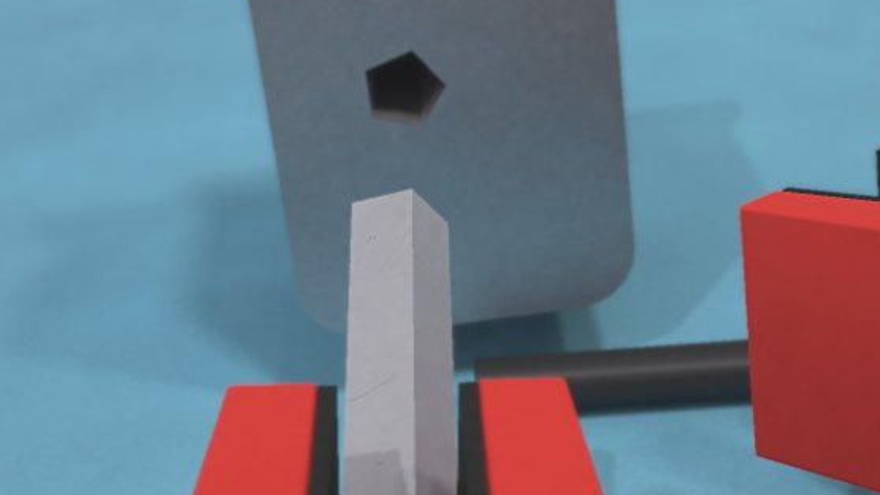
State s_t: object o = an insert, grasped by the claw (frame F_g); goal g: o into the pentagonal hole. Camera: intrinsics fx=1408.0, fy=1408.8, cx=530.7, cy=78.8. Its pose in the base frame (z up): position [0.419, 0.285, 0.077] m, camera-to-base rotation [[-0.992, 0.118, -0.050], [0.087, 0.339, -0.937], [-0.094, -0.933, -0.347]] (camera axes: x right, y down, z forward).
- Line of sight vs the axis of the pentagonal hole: 20 degrees
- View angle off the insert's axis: 47 degrees

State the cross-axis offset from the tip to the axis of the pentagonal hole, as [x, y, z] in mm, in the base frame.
[-0.6, 0.0, -1.5]

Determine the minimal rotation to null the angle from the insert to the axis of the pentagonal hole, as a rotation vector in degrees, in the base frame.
[21, 0, 3]

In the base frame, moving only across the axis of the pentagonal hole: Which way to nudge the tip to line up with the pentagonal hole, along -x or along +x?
-x

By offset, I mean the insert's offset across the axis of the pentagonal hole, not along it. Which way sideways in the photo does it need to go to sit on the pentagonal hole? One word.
right

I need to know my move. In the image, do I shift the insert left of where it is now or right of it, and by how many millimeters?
Right of it, 0.8 mm

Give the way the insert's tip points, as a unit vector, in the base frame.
[-0.04, -0.93, 0.36]
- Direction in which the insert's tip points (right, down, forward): [-0.07, -0.66, 0.75]
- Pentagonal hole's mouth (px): (403, 90)

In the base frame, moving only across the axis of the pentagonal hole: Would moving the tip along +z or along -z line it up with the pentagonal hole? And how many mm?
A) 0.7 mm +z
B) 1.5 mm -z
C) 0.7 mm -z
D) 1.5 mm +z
B
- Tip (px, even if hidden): (395, 220)

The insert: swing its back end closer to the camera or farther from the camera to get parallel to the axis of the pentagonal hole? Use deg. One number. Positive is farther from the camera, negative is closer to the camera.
-21

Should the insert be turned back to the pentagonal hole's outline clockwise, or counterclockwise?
counterclockwise

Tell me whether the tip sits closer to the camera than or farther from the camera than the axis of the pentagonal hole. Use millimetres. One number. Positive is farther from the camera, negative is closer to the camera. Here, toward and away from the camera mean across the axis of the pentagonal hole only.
-1.4

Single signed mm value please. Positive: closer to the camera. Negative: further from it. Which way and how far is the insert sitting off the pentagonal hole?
1.4
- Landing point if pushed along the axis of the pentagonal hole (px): (395, 77)
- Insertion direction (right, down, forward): [-0.09, -0.34, 0.94]
